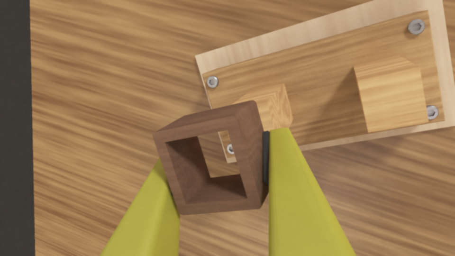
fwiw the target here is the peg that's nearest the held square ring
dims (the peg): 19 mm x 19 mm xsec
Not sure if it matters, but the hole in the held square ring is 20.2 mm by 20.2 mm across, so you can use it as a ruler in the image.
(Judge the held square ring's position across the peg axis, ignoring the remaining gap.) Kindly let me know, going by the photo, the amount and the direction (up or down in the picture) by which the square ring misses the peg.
Up, 1.0 mm
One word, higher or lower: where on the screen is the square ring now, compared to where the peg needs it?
higher
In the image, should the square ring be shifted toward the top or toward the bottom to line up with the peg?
Toward the bottom
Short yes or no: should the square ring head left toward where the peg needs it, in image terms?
No
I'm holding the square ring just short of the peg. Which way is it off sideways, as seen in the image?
Left.
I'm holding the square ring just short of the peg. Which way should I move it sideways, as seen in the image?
Right.
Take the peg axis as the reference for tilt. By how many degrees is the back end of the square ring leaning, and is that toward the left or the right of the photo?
2°, toward the left.
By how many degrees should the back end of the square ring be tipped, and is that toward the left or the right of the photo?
2°, toward the right.
